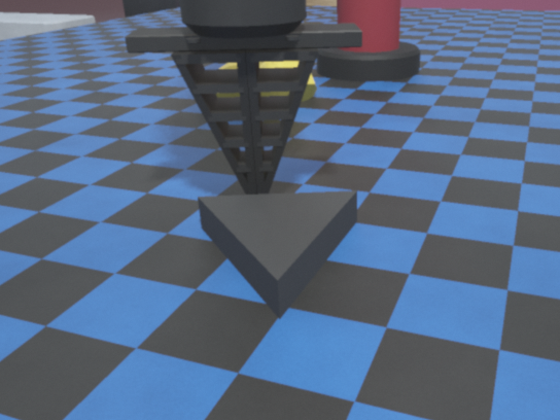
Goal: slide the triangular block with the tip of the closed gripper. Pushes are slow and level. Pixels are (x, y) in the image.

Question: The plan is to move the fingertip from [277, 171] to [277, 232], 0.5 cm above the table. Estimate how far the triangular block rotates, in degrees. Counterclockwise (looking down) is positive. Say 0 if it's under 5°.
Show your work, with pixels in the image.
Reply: In the image, it goes mostly down.
The center of mass is at [278, 234]. Projected to the push's height, it's at [279, 238].
The push's line passes through the center of mass.
Pushing down, through the center of mass, slides it with almost no turn.
Answer: 0
